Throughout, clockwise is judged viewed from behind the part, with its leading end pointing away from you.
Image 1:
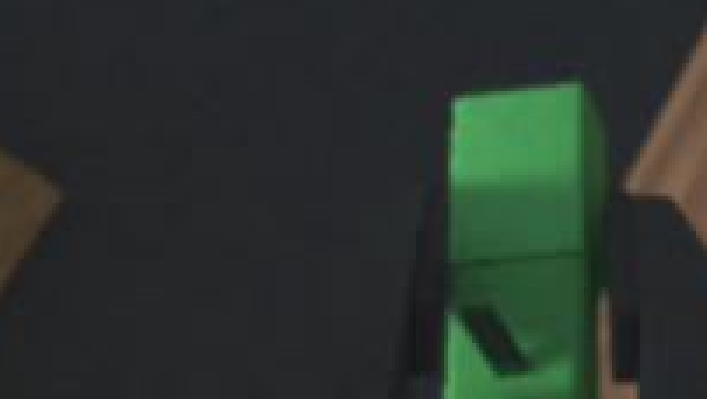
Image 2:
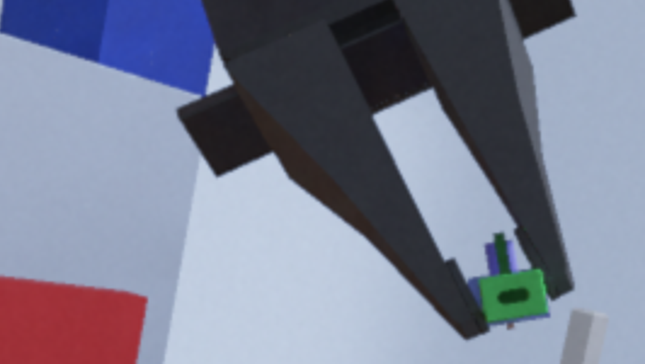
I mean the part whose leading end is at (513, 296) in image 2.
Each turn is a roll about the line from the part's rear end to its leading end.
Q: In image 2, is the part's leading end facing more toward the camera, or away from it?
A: toward
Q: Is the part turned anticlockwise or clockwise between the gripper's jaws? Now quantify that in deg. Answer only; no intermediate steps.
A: 16.4° anticlockwise
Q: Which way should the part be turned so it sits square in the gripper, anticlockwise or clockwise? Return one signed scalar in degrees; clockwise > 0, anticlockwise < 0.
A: 16.4
